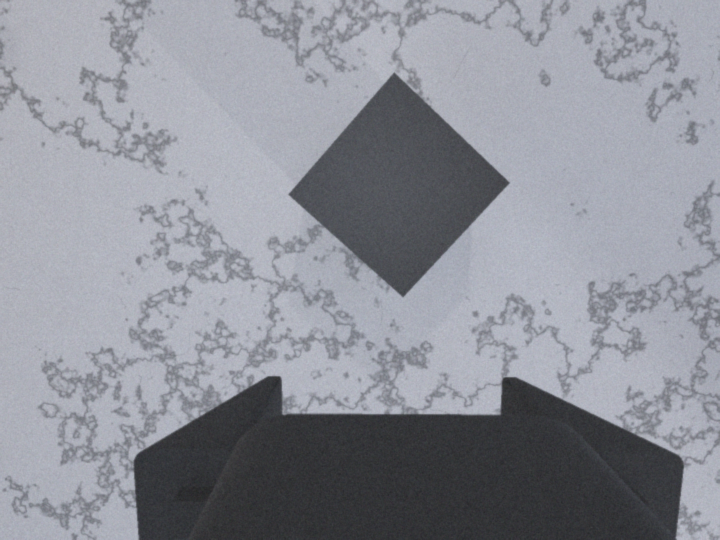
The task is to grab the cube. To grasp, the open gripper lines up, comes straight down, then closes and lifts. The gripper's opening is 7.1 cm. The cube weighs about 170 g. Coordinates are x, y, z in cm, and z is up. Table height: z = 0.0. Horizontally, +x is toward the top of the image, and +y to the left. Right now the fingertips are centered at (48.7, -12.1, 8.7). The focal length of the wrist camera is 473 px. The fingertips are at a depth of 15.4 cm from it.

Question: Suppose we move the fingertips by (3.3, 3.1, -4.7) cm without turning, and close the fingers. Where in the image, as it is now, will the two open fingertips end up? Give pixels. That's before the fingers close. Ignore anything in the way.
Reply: (223, 276) and (395, 277)

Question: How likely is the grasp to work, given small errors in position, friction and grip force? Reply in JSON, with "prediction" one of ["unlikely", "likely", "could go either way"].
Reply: {"prediction": "unlikely"}
